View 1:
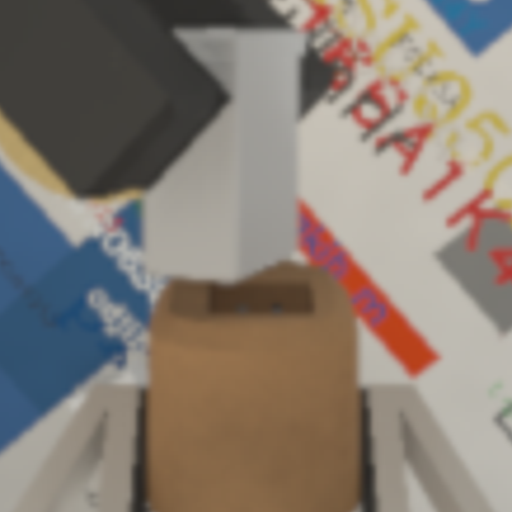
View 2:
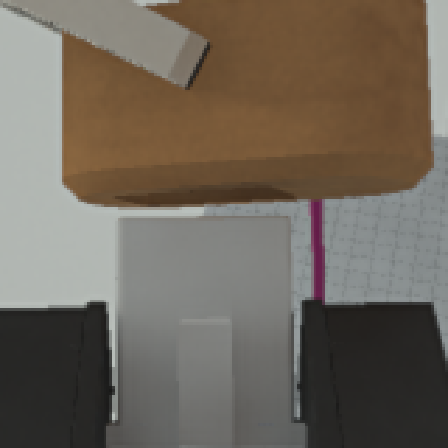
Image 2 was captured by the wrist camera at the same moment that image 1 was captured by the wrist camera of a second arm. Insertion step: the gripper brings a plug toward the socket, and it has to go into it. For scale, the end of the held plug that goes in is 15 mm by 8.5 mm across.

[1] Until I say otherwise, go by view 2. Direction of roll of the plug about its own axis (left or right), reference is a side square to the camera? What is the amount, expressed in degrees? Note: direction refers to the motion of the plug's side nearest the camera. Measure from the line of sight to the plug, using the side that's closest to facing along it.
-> 0°
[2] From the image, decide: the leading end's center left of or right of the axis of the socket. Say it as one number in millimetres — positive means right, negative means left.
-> 0
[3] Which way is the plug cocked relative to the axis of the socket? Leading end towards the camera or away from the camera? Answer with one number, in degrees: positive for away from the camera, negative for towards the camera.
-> 0
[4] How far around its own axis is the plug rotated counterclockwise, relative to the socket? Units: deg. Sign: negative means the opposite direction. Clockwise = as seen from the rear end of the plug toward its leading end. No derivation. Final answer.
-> -21
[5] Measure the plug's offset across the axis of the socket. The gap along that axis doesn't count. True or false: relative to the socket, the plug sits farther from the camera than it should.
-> False
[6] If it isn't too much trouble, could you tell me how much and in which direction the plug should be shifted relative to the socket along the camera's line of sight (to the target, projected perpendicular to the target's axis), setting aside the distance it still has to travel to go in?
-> 3 mm away from the camera
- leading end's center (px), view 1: (223, 264)
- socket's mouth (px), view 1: (259, 297)
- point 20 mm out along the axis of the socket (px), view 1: (259, 57)
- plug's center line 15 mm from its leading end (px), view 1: (223, 86)
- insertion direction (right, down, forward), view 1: [0.00, 0.99, 0.10]
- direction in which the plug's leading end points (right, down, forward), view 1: [0.00, 0.99, 0.11]
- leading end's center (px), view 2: (203, 221)
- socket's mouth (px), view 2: (205, 197)
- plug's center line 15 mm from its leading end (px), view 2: (205, 392)
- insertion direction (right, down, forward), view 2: [-0.01, -0.99, 0.16]
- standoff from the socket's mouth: 3 mm
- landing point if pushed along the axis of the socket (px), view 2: (203, 192)
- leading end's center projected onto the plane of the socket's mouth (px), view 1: (223, 295)
